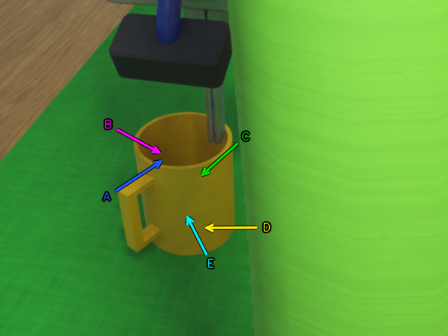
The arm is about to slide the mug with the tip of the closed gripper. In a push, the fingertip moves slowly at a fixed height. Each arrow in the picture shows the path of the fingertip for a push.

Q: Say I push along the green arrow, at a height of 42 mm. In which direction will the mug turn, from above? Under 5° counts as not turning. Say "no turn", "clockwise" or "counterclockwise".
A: no turn
